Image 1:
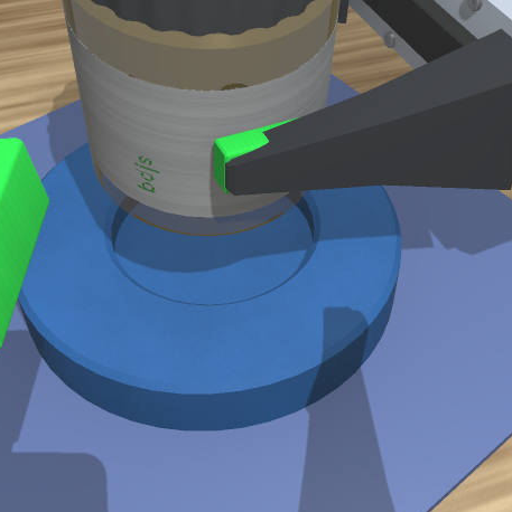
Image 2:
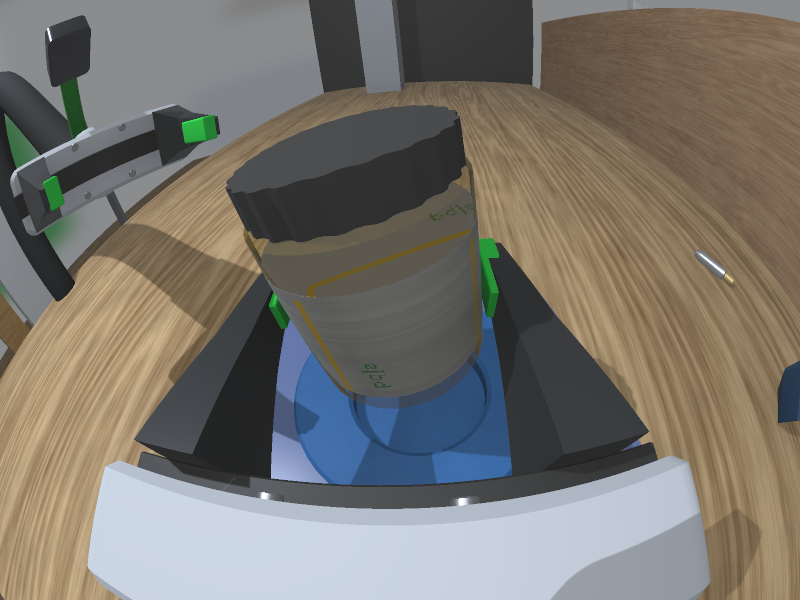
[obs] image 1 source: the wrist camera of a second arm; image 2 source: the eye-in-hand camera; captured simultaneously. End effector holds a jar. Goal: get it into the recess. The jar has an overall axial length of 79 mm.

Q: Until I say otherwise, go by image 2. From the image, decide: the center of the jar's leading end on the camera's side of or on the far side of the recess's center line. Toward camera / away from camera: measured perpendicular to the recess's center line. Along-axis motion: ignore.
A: Far side
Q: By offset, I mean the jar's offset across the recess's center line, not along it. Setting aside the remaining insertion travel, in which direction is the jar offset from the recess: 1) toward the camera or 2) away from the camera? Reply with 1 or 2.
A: 2
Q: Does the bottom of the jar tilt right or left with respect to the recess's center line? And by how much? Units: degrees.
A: Right, 6 deg
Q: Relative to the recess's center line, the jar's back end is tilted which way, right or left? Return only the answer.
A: Left
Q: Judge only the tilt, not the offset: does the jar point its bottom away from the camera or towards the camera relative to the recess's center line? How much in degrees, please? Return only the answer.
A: Towards, 1 deg
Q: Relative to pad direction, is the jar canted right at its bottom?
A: Yes
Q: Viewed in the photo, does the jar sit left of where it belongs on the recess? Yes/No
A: Yes
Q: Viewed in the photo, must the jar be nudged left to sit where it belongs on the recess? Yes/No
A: No
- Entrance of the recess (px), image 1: [213, 221]
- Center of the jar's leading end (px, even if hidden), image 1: [207, 151]
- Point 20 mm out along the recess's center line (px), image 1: [210, 176]
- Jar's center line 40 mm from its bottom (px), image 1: [205, 42]
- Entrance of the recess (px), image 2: [419, 387]
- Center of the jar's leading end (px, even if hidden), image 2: [401, 338]
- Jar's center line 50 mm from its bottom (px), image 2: [366, 230]
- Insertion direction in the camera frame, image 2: [0.09, 0.71, 0.70]
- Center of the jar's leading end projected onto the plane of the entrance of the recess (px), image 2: [407, 383]
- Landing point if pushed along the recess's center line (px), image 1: [213, 235]
